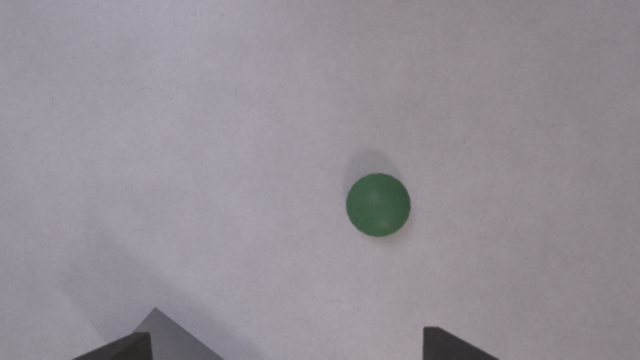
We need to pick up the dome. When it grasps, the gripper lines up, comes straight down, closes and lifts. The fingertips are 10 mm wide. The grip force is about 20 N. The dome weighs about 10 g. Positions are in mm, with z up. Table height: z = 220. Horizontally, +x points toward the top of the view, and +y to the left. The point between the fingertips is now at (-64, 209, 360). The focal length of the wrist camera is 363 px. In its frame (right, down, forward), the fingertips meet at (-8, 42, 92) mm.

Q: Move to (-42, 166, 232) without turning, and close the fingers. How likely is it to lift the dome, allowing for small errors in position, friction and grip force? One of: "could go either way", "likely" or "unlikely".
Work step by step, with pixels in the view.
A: Open fingertips: (321, 182) and (437, 179)
Their height above the table: 12 mm
Way in: clear.
The fingers overlap it by 4 mm from their tips.
They meet a corner or a slope.
That's too steep for friction to hold.
Answer: unlikely
